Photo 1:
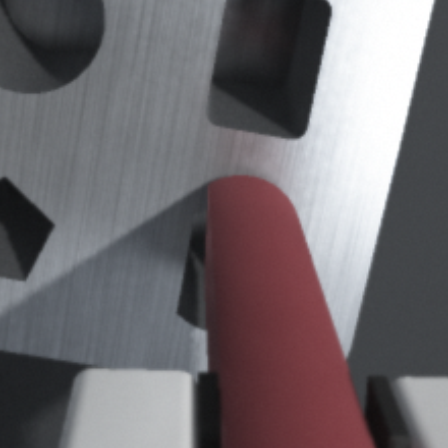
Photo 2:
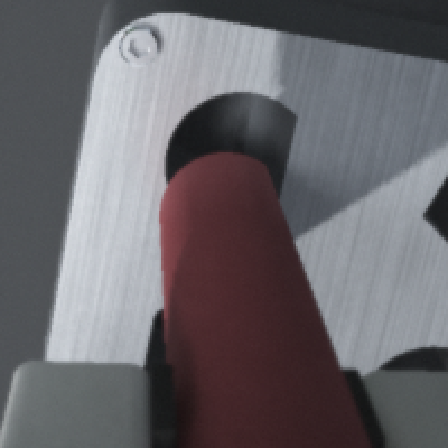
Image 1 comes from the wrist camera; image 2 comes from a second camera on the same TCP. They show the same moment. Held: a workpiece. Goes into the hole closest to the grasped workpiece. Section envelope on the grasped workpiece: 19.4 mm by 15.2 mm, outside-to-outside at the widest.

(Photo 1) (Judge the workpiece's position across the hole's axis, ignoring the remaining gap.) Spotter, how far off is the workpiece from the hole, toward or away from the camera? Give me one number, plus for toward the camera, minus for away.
+7.0 mm
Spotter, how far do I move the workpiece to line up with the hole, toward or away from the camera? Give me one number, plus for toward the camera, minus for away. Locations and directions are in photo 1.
-7.0 mm
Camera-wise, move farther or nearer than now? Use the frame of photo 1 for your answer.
Farther
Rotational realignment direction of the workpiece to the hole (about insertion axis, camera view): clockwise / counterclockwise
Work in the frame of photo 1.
clockwise
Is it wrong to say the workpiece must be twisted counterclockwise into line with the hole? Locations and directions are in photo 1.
Yes
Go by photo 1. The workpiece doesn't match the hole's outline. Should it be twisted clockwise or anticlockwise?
clockwise
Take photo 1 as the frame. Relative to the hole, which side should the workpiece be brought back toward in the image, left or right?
Left
